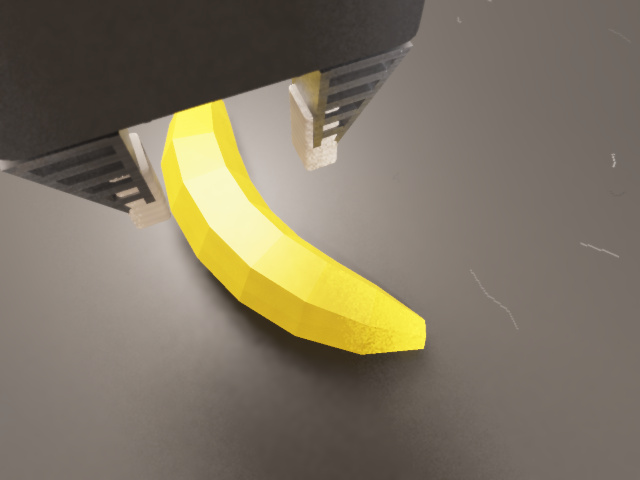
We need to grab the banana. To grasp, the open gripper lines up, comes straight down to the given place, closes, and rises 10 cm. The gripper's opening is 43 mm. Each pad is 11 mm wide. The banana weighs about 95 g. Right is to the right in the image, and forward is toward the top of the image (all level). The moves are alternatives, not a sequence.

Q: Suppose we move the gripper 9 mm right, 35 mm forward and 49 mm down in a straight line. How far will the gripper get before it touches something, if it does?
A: About 43 mm

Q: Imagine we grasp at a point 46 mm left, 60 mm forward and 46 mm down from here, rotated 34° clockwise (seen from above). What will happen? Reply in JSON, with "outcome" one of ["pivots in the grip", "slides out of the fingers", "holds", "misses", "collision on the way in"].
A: {"outcome": "collision on the way in"}
